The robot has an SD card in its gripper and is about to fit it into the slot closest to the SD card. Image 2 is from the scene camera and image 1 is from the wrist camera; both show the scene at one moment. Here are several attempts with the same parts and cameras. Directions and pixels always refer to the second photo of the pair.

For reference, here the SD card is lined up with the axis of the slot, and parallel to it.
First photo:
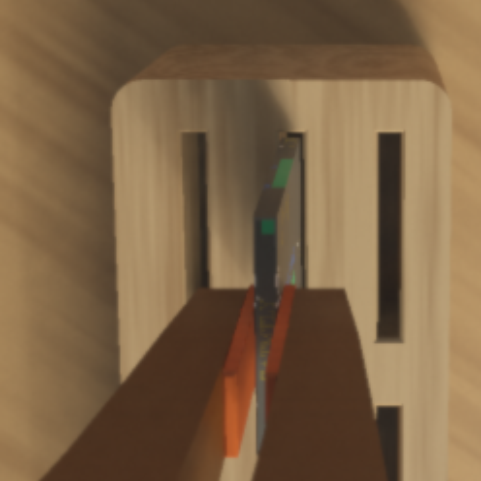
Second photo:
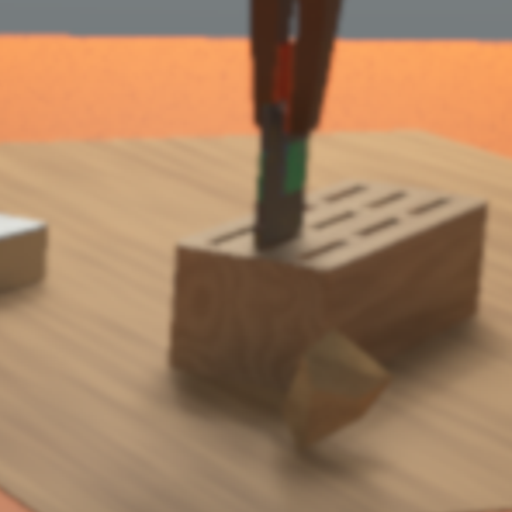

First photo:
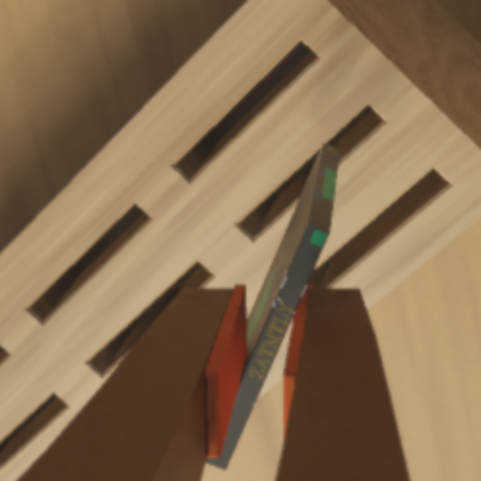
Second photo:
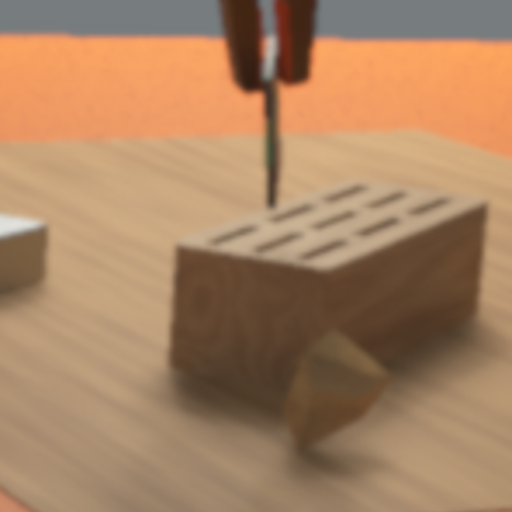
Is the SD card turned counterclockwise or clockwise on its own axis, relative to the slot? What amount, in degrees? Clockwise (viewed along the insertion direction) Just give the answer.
Counterclockwise, 21 degrees

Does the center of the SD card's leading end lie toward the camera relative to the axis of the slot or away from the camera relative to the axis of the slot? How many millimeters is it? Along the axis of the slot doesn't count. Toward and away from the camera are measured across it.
Away, 2 mm

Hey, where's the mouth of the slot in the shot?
(277, 242)

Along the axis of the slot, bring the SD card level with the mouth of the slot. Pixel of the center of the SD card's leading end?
(270, 240)

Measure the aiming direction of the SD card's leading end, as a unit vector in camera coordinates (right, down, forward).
[0.08, 0.88, 0.46]
